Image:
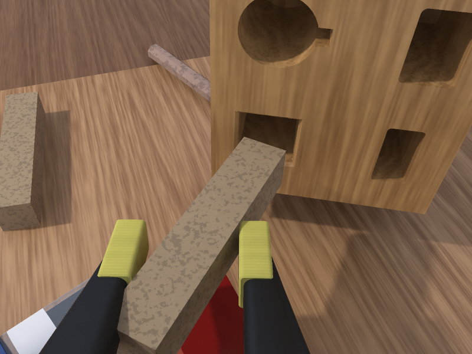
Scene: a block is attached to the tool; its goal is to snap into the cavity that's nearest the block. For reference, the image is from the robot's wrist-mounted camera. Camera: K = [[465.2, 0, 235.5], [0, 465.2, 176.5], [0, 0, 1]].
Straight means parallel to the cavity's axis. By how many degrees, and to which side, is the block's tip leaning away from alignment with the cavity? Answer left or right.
18 degrees, right
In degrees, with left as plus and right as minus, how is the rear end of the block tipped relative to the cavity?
+18°
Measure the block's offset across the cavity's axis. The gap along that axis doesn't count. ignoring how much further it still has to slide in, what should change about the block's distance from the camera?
make it closer
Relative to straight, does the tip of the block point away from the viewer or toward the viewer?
away
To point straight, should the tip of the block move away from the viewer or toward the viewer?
toward
